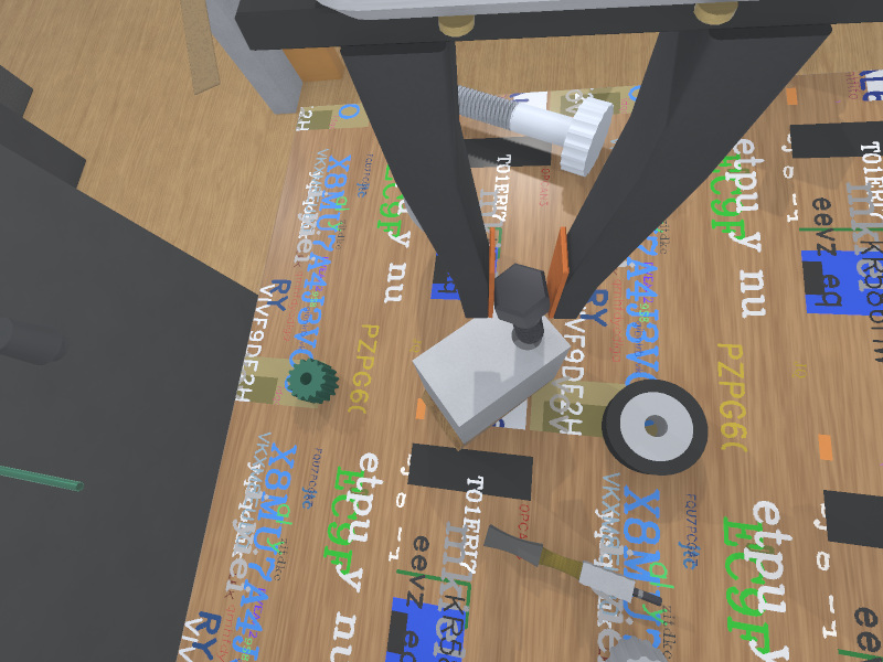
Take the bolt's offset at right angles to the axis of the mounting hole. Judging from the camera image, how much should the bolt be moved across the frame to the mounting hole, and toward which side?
0.9 mm toward the left
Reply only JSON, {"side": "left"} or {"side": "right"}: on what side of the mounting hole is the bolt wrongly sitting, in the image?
{"side": "right"}
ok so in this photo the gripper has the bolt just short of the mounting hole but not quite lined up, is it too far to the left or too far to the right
too far to the right
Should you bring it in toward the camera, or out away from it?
In toward the camera
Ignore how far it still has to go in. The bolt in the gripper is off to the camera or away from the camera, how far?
Away from the camera, 1.8 mm.
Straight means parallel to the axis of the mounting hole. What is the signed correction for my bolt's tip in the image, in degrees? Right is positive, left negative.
-10°
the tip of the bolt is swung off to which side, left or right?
right
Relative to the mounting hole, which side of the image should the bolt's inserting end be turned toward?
Left
